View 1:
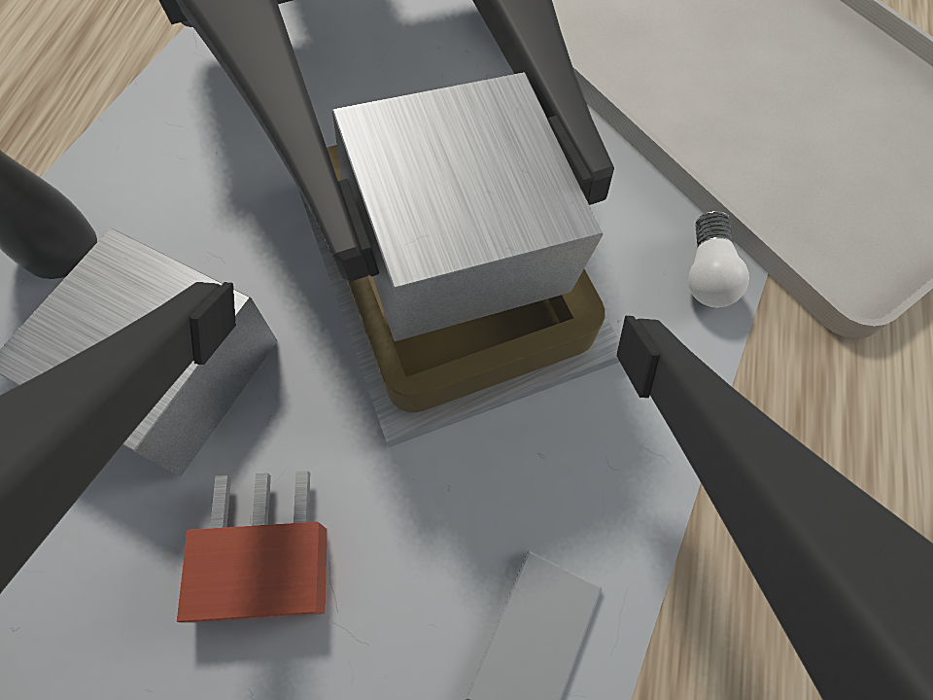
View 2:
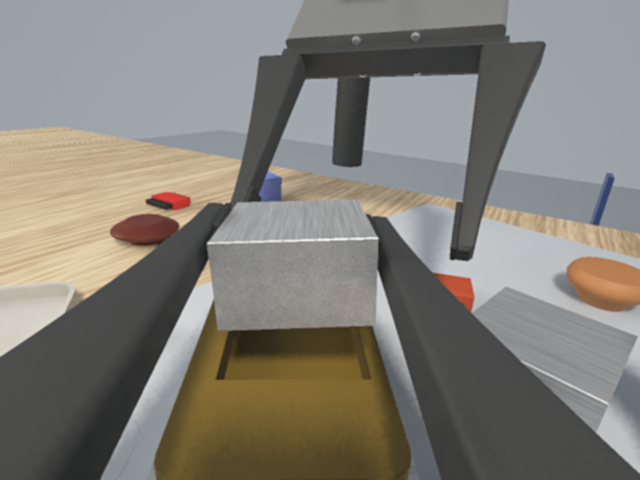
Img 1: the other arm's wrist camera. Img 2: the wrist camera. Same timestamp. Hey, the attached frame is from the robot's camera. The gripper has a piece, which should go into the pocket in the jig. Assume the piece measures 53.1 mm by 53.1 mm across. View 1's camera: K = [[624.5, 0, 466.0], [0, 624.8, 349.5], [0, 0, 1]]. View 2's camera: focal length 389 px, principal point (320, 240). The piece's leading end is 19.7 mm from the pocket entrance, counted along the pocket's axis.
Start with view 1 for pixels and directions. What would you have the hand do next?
Tilt the piece's tail end 5° left and 2° to the far side, pivoting on its bottom. Shift the piece 1.5 mm right. Then guide it straight in.
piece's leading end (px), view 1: (454, 238)
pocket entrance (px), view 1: (459, 273)
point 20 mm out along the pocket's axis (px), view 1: (459, 238)
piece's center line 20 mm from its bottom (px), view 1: (460, 197)
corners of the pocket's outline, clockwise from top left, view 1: (351, 231), (505, 184), (573, 318), (406, 377)
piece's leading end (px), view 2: (299, 292)
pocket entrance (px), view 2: (294, 332)
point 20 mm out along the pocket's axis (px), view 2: (295, 291)
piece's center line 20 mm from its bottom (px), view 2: (297, 246)
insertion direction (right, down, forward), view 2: [-0.05, 0.92, 0.38]
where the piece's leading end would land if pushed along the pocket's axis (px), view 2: (297, 333)
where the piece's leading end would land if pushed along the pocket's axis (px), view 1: (454, 272)
